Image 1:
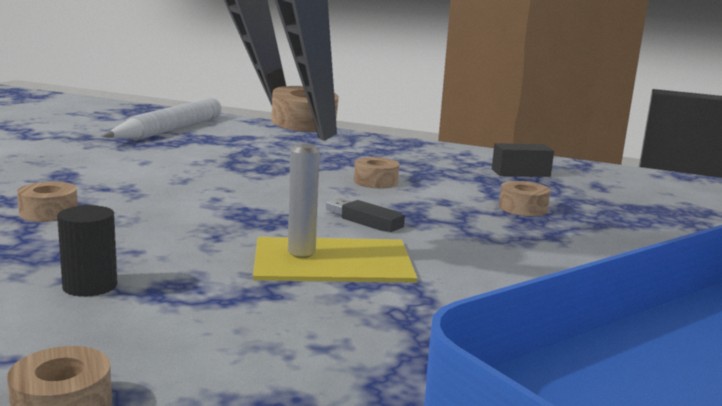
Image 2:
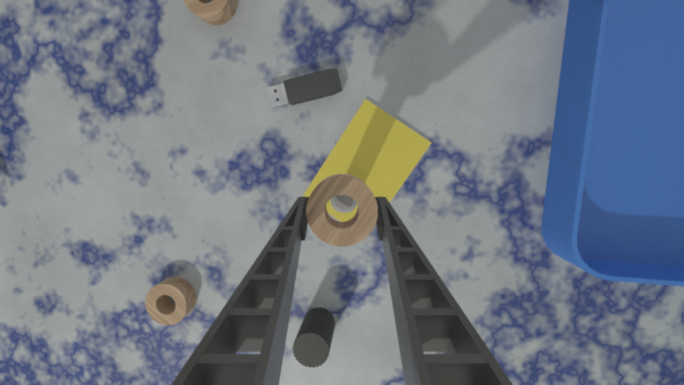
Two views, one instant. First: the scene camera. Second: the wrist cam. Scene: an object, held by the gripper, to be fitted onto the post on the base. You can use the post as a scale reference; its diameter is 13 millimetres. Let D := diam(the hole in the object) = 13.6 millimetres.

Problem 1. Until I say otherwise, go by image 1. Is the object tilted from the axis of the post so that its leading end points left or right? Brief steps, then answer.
Leading end at [303, 122]
10 mm back along its center line: [305, 100]
If it were straight, that would be at [304, 99]
The difference has a component of 1.1 px right
At about 2.32 px/mm, that's 1.1 / 2.32 = 0.5 mm
Its tail end leans asin(0.5 / 10) = 3° that way, so its leading end points left
Final answer: left
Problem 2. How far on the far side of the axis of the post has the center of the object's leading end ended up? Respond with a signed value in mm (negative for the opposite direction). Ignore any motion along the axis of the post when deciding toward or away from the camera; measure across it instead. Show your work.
Leading end at [303, 122], post at [305, 145]
Gap along the axis ≈ 10.5 mm
Pushed straight on, it lands at [303, 146]
Its miss has a component of 0.5 px toward the camera
Scale that way ≈ 0.53 px/mm
Offset = 0.5 / 0.53 = 0.9 mm
Final answer: -0.9
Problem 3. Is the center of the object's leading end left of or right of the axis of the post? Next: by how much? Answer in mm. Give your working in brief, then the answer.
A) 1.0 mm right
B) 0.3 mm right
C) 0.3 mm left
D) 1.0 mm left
Leading end at [303, 122], post at [305, 145]
Gap along the axis ≈ 10.5 mm
Pushed straight on, it lands at [303, 146]
Its miss has a component of 2.2 px left
Scale that way ≈ 2.27 px/mm
Offset = 2.2 / 2.27 = 1.0 mm
Final answer: D
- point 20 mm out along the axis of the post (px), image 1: [306, 100]
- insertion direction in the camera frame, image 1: [-0.06, 0.95, 0.30]
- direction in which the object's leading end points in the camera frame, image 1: [-0.11, 0.92, 0.37]
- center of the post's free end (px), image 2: [343, 200]
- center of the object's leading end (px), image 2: [341, 206]
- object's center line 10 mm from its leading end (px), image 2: [341, 210]
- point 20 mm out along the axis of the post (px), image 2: [339, 206]
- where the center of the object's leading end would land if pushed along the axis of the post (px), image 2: [344, 202]
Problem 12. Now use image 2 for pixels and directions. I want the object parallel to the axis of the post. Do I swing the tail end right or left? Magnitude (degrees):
left, 5°
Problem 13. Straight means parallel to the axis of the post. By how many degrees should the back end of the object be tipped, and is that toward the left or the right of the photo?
5°, toward the left.
